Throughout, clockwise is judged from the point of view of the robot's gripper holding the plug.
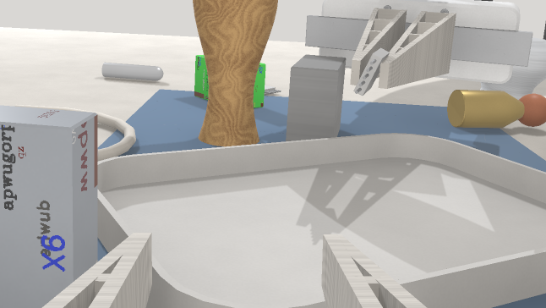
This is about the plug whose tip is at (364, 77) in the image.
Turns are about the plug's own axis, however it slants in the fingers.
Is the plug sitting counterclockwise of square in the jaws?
Yes
